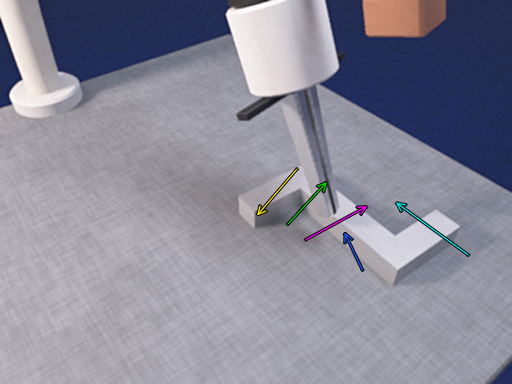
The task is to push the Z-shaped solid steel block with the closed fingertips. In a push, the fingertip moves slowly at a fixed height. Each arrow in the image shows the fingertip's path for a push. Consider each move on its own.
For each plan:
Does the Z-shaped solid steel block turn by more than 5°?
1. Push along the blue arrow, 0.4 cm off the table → Yes
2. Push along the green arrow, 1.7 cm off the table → Yes
